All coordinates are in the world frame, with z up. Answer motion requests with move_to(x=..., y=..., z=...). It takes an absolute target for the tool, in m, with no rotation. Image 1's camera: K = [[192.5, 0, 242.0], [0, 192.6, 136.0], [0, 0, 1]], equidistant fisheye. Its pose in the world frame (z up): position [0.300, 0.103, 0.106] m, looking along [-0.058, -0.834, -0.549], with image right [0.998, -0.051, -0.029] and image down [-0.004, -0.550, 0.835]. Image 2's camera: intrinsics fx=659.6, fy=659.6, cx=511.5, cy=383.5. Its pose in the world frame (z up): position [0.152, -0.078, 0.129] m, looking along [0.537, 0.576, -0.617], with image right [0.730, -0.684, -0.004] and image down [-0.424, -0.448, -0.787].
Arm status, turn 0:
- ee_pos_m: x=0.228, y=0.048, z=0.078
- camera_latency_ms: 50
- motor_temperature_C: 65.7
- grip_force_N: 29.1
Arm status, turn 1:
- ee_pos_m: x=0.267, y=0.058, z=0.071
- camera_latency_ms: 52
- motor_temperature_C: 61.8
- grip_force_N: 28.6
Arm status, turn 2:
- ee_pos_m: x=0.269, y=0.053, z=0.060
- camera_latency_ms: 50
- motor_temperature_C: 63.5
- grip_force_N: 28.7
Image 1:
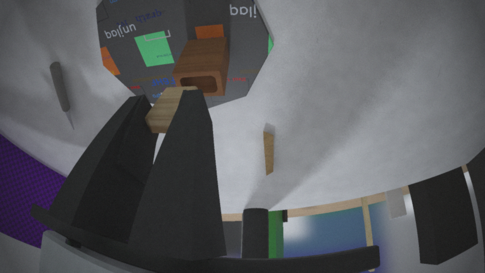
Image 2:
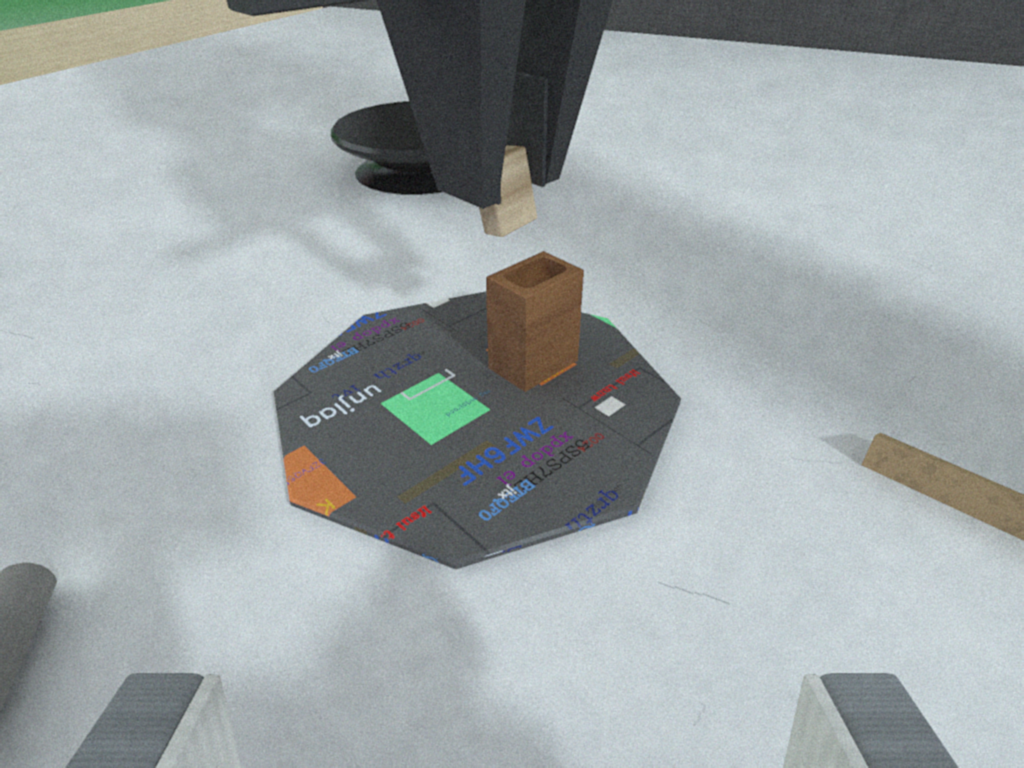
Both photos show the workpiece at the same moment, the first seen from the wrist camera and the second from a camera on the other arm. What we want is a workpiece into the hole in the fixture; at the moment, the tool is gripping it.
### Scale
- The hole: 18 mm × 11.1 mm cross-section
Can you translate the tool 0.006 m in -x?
move_to(x=0.263, y=0.053, z=0.060)
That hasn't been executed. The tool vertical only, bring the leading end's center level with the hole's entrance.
move_to(x=0.269, y=0.053, z=0.047)
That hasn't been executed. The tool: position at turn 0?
x=0.228, y=0.048, z=0.078
